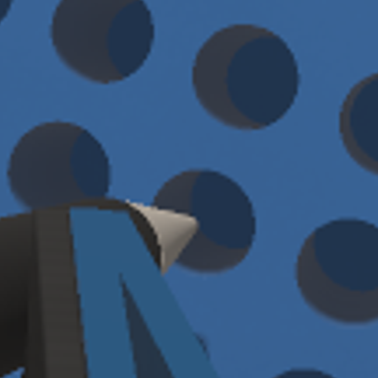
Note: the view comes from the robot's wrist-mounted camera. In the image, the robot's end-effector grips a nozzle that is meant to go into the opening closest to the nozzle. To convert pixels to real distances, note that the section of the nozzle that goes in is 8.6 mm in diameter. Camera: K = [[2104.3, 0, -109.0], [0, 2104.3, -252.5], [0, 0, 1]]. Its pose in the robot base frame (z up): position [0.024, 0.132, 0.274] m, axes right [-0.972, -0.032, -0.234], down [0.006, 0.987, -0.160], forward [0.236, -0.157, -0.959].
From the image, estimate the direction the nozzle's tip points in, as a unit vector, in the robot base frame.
[-0.05, 0.00, -1.00]
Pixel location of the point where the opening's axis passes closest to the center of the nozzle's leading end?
(196, 226)
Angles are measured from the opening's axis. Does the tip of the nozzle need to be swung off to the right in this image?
No.
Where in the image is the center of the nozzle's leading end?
(188, 225)
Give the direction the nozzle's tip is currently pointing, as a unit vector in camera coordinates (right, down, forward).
[0.29, 0.16, 0.94]
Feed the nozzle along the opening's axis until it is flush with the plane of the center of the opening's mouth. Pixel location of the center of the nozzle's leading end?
(194, 222)
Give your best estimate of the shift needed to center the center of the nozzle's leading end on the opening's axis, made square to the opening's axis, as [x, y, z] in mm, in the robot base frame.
[-0.7, 0.0, 0.0]
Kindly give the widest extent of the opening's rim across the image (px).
109 px
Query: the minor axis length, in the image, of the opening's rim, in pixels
104 px
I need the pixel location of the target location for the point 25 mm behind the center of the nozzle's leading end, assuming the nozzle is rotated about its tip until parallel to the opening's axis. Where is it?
(158, 243)
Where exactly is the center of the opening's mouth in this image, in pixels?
(201, 223)
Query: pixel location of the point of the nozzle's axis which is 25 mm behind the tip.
(142, 242)
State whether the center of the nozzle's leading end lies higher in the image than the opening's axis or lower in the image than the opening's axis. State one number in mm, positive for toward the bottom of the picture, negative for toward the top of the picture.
0.0
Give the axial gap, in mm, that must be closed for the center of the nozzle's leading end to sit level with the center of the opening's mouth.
Hard to tell when looking along the axis: roughly 0 to 11 mm. A look from the side would settle it.
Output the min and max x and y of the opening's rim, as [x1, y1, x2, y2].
[149, 169, 255, 277]
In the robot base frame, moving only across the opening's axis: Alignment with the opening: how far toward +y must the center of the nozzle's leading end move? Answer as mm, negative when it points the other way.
0.0
